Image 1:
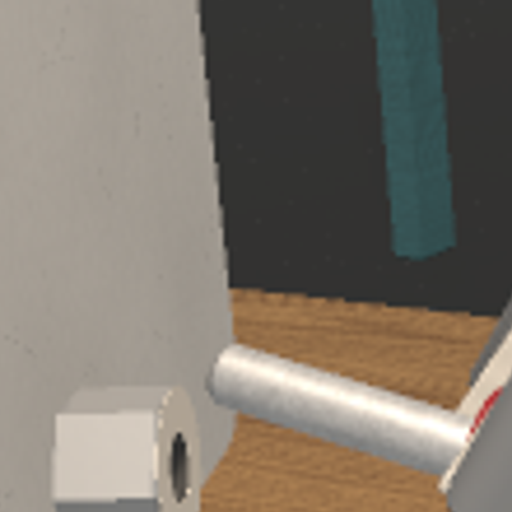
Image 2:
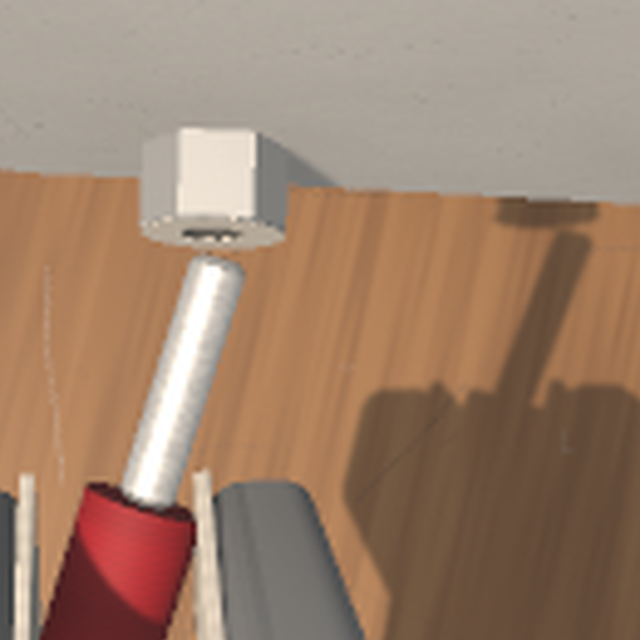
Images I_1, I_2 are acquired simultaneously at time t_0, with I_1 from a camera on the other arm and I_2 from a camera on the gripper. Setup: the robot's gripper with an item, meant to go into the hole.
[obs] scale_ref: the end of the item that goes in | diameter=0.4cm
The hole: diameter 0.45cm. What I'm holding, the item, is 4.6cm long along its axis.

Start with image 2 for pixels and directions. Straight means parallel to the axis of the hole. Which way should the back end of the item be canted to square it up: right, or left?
It should be canted right.
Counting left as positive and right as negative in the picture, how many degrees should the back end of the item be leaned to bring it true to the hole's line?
-15°
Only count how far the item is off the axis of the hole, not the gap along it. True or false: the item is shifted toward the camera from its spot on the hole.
True
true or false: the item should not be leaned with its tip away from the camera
false
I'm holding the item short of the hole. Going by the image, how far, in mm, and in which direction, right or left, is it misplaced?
1 mm, right
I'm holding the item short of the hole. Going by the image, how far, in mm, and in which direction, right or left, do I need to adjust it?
1 mm, left
